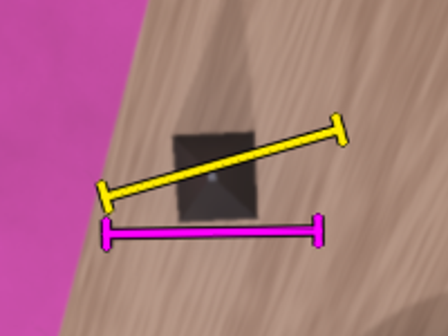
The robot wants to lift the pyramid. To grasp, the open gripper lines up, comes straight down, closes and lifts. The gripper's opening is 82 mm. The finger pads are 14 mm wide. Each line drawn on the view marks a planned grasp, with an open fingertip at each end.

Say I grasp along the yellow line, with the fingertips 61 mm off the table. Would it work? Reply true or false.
false
